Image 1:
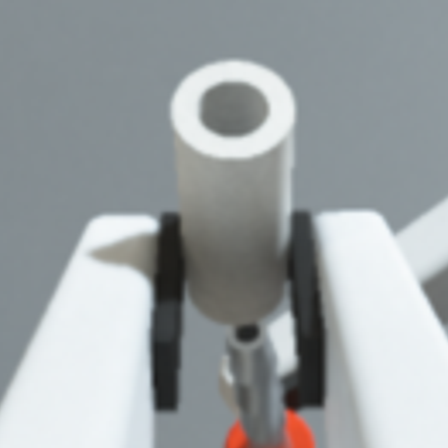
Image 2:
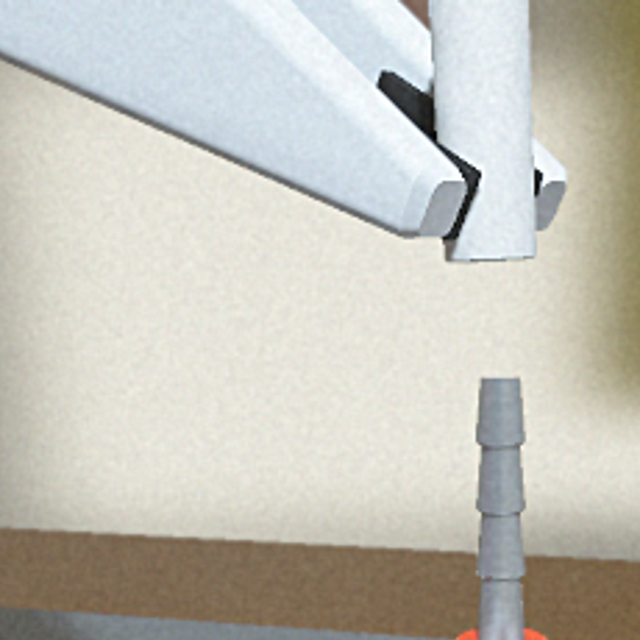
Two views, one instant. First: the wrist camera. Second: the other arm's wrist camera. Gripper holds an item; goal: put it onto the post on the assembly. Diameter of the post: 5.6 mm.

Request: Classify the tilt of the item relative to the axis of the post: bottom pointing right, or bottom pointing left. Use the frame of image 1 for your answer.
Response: left
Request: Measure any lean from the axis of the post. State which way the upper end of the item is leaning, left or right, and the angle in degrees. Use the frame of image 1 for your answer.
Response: Right, 5 degrees
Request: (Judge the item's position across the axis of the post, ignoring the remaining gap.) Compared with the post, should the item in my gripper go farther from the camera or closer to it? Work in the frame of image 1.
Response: It should go farther from the camera.
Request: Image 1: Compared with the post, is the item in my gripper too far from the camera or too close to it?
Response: It's too close to the camera.
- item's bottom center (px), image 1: [236, 283]
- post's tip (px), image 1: [246, 331]
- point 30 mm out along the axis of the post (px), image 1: [215, 163]
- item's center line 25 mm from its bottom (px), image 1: [233, 124]
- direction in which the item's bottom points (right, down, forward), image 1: [0.01, 0.57, 0.82]
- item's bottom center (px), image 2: [490, 260]
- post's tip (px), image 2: [500, 377]
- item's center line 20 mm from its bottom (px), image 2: [480, 44]
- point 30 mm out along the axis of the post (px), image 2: [499, 65]
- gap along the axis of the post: 11.8 mm
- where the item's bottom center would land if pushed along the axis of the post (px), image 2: [491, 376]
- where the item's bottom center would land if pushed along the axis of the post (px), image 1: [247, 341]
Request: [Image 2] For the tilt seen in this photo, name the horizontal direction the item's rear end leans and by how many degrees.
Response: Left, 3°
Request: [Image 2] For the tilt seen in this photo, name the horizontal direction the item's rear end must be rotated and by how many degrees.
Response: Right, 3°
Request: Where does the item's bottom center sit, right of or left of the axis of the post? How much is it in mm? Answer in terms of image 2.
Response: left, 1.0 mm
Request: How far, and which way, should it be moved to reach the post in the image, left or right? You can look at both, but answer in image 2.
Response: 1.0 mm right
